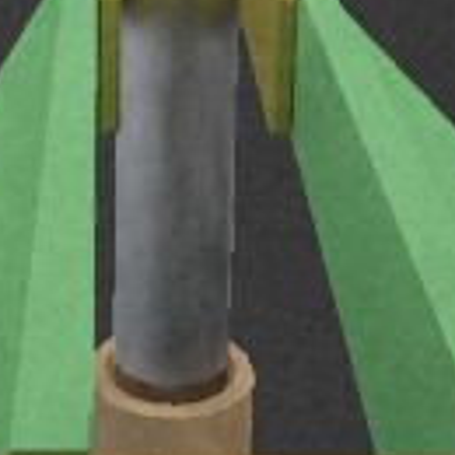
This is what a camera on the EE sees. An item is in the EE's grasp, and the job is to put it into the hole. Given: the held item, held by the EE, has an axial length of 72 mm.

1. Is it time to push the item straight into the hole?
Yes. It's lined up and straight, so push it straight in.
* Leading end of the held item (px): (171, 365)
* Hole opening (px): (170, 367)
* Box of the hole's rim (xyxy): [113, 336, 228, 400]
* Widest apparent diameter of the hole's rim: 115 px
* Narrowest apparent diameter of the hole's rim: 64 px
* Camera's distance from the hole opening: 21.9 cm
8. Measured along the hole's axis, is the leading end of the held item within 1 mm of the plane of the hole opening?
Yes
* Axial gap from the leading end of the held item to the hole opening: 0 mm
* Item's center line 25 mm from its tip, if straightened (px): (174, 201)
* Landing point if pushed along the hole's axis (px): (171, 366)
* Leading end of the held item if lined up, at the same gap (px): (170, 365)
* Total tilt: 0°
